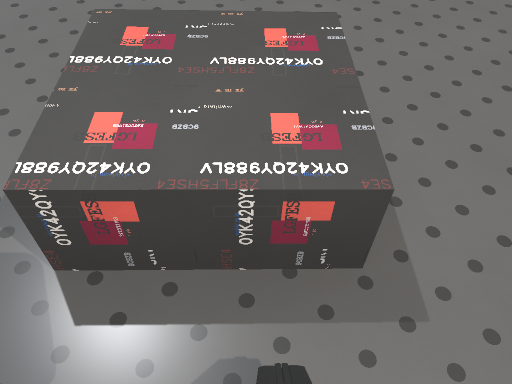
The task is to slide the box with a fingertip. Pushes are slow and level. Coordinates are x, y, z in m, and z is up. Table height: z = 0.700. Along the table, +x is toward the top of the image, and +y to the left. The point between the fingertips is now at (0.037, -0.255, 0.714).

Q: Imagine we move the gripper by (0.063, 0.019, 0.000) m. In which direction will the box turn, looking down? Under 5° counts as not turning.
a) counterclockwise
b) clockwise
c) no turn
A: c
